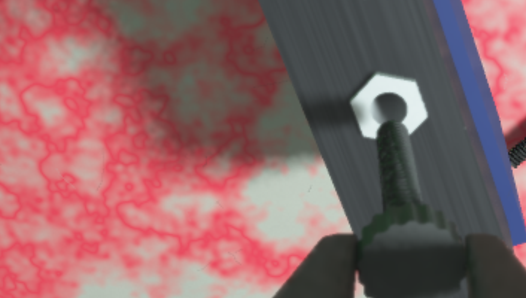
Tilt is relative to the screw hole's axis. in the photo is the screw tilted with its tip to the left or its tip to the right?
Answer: left

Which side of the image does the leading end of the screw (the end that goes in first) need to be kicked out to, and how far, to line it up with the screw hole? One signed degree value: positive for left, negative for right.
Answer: -5°

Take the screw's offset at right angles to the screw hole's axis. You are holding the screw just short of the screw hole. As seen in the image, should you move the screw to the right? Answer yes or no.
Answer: No

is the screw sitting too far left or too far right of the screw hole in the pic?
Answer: too far right
